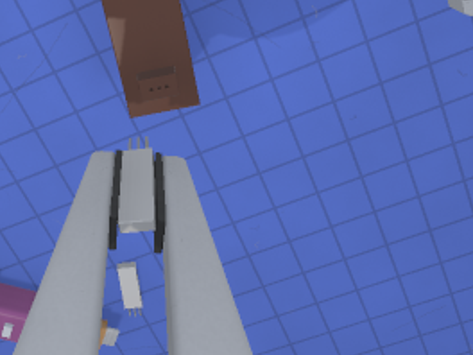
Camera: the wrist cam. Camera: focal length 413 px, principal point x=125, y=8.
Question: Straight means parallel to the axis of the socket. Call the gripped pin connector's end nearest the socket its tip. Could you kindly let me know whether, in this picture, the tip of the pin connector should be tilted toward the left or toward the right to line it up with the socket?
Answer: The tip should be tilted toward the left.
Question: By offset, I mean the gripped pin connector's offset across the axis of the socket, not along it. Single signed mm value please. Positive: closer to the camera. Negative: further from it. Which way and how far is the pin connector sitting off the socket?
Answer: -10
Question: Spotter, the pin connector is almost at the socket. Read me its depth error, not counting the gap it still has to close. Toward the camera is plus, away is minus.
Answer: -10 mm
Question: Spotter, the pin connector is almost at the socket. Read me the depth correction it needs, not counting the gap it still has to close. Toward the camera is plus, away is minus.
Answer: +10 mm
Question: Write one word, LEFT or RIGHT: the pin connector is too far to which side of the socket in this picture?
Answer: LEFT
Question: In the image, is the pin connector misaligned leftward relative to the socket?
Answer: Yes
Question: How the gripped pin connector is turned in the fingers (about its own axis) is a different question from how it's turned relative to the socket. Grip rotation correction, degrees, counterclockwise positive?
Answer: -12.8°
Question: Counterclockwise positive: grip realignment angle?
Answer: -12.8°
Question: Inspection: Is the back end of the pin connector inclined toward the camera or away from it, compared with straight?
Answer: The back end is inclined 6.0° away from the camera.
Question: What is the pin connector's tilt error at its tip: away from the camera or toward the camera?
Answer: The tip is off by 6.0° toward the camera.
